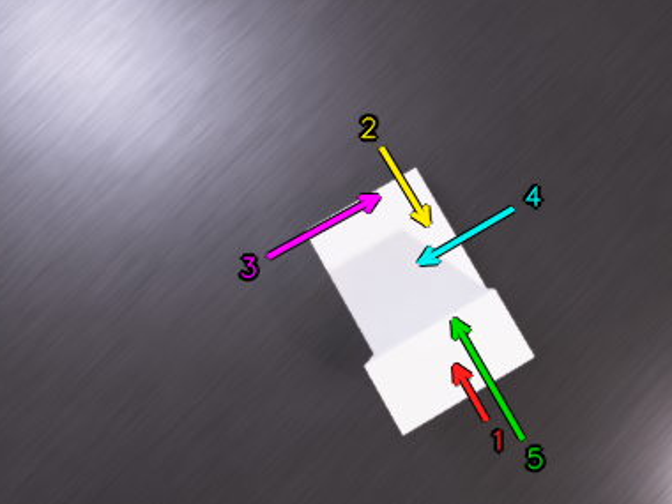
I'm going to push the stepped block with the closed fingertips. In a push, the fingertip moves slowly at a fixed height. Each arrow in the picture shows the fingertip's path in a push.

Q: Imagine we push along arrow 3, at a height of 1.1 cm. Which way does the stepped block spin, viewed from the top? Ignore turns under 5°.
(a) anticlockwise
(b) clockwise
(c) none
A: b

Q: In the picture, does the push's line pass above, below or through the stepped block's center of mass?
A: Above it

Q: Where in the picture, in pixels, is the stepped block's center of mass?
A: (429, 319)
